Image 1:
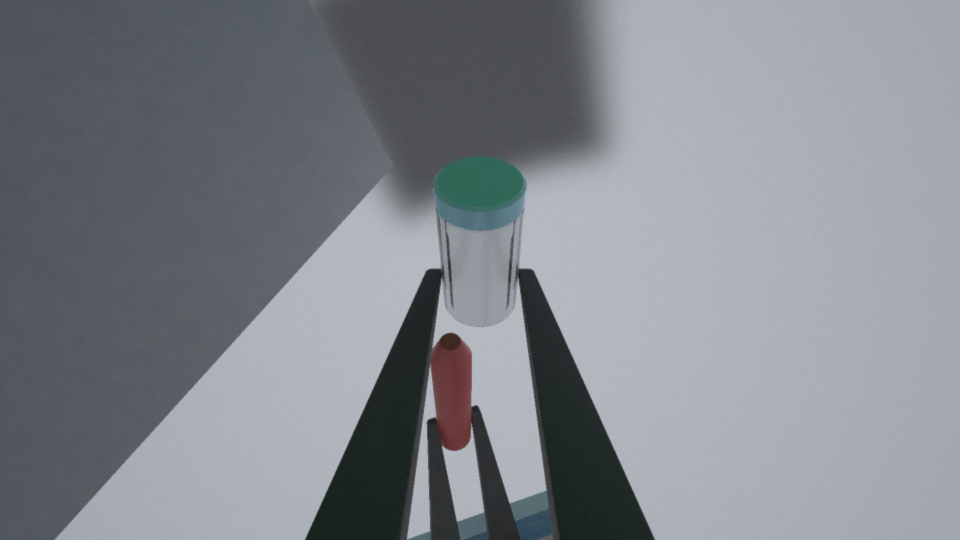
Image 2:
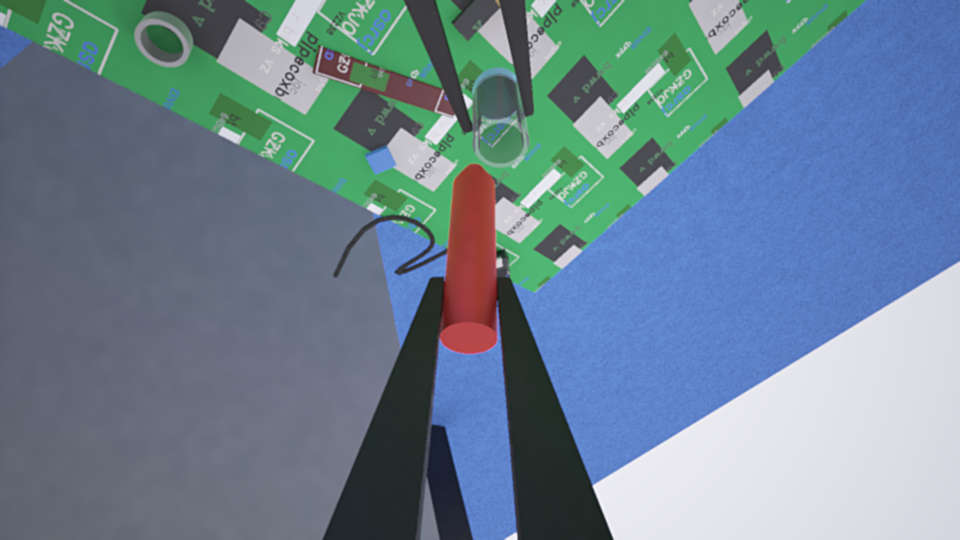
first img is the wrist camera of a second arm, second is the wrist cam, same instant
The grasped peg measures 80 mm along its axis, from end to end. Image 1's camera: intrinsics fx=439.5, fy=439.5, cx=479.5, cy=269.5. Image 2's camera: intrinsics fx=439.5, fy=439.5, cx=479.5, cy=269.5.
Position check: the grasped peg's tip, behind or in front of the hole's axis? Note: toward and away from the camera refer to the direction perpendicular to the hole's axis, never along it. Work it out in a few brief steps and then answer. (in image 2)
Image 2: tip at (474, 171), hole at (500, 144)
Image 1: tip at (450, 341), hole at (479, 298)
Let g be the gap along the axis, d the offset away from image 2's camera, and s the offset to the right in image 2
s ≈ -11.5 mm
In image 2 it looks 9.7 mm out along the axis: 0.54 g + 0.84 d + 0.05 s = 9.7
In image 1 it looks 15.9 mm out along the axis: 0.65 g - 0.74 d - 0.18 s = 15.9
Solving: g = 20.3 mm, d = -0.8 mm
Answer: In front
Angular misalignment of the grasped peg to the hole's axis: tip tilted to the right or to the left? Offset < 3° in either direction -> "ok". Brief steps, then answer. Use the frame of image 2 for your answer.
Tip at (474, 171)
50 mm back along its center line: (471, 262)
If it were straight, that would be at (474, 262)
The difference has a component of 3.2 px to the left
At about 3.03 px/mm, that's 3.2 / 3.03 = 1.1 mm
Its tail end leans asin(1.1 / 50) = 1° that way, so its tip points to the right
Answer: ok
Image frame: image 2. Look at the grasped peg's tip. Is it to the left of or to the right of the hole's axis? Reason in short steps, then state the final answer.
Tip at (474, 171), hole at (500, 144)
Gap along the axis ≈ 20.3 mm
Pushed straight in, it lands at (474, 143)
Its miss has a component of 26.5 px to the left
Scale that way ≈ 2.29 px/mm
Offset = 26.5 / 2.29 = 11.6 mm
Answer: Left
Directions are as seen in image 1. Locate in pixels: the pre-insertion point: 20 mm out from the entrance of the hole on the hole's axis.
(479, 333)
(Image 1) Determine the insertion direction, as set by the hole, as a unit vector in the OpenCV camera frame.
[0.00, -0.69, -0.72]
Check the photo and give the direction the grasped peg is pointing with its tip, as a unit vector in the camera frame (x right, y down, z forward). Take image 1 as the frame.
[0.02, -0.70, -0.71]
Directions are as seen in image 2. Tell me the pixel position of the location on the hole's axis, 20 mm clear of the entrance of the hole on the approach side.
(502, 171)
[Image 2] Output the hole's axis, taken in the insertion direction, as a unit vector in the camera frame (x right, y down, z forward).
[-0.01, -0.75, 0.66]
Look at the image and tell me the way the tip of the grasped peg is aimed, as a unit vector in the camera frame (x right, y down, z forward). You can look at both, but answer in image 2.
[0.01, -0.75, 0.67]
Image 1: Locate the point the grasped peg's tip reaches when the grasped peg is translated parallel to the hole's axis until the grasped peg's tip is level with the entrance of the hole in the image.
(447, 306)
